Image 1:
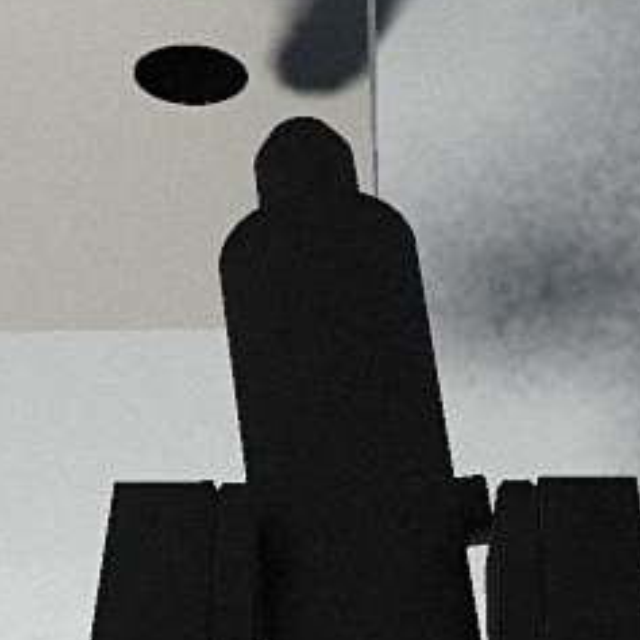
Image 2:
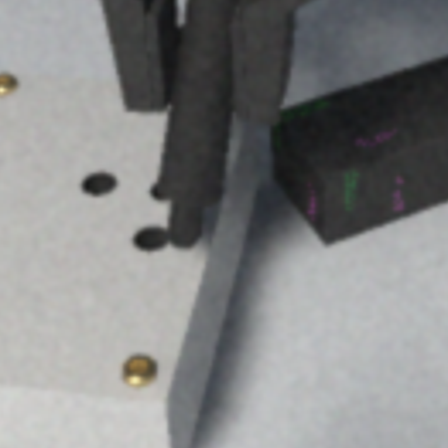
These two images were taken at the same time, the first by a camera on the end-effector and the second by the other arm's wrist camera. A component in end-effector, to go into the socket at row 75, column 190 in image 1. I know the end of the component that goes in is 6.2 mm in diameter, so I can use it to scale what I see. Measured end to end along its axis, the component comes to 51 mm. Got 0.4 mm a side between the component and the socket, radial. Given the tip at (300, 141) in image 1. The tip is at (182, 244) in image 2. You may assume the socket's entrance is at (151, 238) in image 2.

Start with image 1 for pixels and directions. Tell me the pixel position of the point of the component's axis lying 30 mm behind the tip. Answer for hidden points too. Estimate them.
(358, 528)
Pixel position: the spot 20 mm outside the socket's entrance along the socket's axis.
(177, 374)
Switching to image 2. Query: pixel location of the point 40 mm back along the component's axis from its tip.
(211, 36)
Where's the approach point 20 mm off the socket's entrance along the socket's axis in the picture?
(142, 155)
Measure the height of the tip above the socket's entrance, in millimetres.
2.8 mm
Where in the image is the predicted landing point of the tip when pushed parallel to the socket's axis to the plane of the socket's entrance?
(183, 255)
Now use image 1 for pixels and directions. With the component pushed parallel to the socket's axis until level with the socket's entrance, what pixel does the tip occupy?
(301, 103)
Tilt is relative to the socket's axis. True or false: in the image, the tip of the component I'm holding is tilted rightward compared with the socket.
False
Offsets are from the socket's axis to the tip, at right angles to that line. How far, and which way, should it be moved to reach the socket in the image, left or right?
7.0 mm left
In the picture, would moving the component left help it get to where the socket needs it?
Yes
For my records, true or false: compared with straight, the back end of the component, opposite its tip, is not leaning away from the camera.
True
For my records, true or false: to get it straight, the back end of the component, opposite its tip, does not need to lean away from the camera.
False
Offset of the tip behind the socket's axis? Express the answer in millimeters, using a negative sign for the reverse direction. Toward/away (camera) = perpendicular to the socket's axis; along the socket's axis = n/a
2.9
